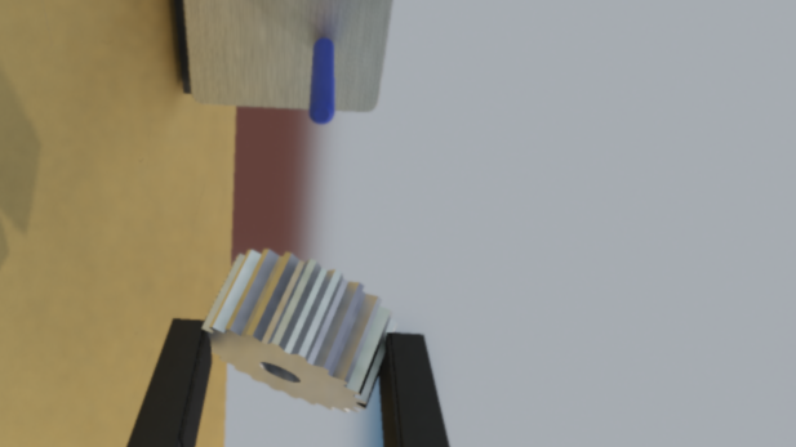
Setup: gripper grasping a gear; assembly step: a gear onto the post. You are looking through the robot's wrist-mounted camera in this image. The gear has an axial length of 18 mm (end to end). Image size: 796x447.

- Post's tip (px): x=321, y=114
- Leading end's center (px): x=312, y=298
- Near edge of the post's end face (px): x=321, y=107
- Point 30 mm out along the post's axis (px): x=320, y=160
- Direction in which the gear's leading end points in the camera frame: [0.40, -0.85, 0.33]
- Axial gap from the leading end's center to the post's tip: 89 mm
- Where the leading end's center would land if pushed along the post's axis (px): x=319, y=116
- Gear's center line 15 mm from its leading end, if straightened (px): x=311, y=349

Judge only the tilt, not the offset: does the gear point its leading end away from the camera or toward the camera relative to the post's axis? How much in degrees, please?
Toward, 24 degrees

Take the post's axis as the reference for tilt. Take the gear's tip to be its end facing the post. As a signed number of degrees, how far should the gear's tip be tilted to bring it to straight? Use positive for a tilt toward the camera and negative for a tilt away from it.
-24°

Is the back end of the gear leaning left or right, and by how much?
Left, 20°

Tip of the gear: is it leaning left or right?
Right.

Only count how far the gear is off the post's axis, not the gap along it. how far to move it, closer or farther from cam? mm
closer, 1 mm
